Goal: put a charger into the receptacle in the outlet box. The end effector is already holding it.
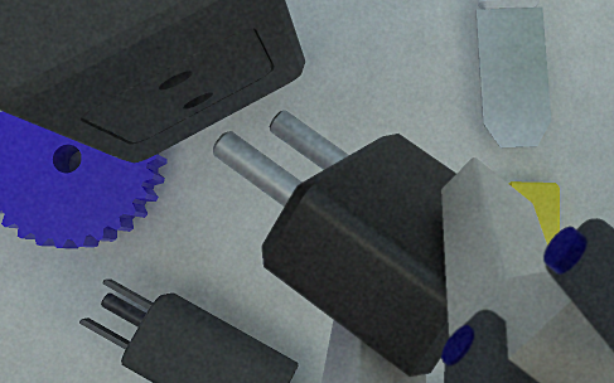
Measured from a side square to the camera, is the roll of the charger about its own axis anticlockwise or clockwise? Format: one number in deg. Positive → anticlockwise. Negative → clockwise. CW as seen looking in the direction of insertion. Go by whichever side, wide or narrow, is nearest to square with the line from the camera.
24
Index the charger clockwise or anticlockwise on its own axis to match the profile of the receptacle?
clockwise
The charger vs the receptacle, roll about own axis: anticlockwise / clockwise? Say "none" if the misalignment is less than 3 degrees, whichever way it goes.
anticlockwise
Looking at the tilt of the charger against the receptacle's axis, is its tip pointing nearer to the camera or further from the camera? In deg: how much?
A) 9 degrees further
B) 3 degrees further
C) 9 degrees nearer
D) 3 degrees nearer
A
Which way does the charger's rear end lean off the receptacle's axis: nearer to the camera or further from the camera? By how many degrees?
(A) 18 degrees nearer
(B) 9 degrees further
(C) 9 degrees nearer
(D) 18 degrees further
C
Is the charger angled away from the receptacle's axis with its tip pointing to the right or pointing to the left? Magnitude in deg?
left, 25 degrees
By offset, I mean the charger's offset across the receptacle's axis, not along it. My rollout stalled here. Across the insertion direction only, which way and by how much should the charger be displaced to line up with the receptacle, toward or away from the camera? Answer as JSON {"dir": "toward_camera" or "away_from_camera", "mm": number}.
{"dir": "away_from_camera", "mm": 4.0}
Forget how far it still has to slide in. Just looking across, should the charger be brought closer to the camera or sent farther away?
farther away
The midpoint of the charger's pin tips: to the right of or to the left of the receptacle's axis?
right
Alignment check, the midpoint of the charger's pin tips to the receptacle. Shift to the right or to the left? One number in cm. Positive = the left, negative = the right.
0.58
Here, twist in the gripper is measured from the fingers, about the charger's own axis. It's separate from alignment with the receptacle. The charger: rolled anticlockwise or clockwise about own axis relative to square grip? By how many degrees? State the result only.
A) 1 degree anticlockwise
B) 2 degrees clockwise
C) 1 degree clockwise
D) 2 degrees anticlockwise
D
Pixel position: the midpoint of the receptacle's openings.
(187, 91)
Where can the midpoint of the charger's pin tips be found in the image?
(249, 129)
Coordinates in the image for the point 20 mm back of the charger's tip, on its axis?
(352, 203)
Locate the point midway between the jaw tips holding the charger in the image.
(433, 252)
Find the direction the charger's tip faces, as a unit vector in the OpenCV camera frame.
[-0.81, -0.55, 0.20]
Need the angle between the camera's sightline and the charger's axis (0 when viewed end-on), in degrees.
74 degrees
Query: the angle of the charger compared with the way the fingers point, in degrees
70 degrees
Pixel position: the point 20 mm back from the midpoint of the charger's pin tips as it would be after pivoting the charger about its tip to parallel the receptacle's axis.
(310, 243)
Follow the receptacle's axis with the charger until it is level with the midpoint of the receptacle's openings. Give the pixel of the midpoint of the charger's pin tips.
(217, 69)
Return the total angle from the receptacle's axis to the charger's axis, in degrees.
26 degrees
